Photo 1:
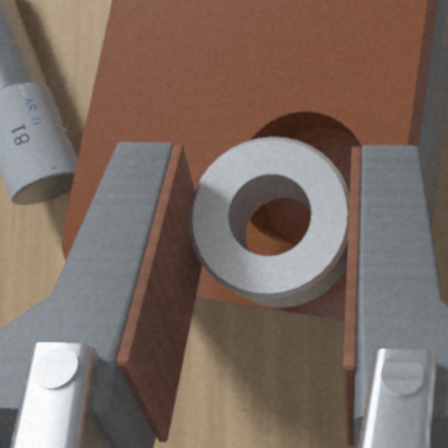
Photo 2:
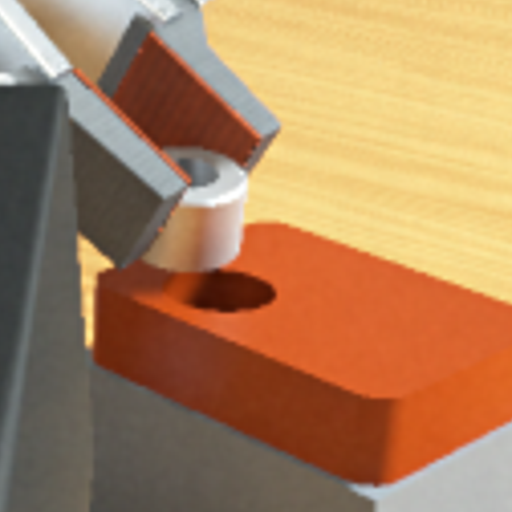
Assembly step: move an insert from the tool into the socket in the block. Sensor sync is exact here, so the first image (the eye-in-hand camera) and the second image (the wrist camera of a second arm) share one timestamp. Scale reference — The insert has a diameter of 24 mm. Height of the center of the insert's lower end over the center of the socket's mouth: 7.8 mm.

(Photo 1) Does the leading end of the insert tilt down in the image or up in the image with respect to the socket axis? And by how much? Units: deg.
down, 9°

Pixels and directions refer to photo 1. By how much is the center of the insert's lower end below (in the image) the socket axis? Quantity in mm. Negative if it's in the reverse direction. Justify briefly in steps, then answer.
Leading end at [282, 233], socket at [301, 177]
Gap along the axis ≈ 7.8 mm
Pushed straight in, it lands at [294, 236]
Its miss has a component of 57.5 px down in the image
Scale that way ≈ 5.65 px/mm
Offset = 57.5 / 5.65 = 10.2 mm
Answer: 10.2

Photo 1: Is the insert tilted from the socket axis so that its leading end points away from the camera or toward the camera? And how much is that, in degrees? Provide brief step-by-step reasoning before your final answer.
Leading end at [282, 233]
10 mm back along its center line: [275, 222]
If it were straight, that would be at [265, 230]
The difference has a component of 6.3 px toward the camera
At about 6.23 px/mm, that's 6.3 / 6.23 = 1.0 mm
Its back end leans asin(1.0 / 10) = 6° that way, so its leading end points away from the camera
Answer: away, 6°

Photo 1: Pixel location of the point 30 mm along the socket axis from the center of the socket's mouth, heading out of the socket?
[250, 150]

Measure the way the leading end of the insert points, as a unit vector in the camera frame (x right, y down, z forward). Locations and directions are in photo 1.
[0.01, 0.31, 0.95]

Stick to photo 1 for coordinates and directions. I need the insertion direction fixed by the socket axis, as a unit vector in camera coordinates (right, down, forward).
[0.17, 0.19, 0.97]

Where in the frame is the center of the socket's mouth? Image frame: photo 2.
[219, 289]

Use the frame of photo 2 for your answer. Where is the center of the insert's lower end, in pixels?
[184, 241]

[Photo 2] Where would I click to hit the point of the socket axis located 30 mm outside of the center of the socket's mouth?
[229, 153]

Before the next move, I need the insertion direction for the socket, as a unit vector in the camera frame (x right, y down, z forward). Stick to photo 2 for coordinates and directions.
[-0.07, 0.90, 0.44]

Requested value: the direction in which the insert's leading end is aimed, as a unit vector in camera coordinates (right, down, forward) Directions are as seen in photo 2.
[-0.08, 0.80, 0.60]

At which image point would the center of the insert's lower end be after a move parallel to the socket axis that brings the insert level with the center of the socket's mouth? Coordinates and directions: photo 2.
[182, 275]

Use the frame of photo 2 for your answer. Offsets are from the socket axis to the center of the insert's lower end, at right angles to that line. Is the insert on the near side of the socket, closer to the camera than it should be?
No

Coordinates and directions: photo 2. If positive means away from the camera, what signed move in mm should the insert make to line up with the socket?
-6.6 mm

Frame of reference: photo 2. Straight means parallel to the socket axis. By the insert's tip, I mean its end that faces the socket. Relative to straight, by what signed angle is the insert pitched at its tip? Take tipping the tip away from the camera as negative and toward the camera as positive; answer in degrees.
-11°
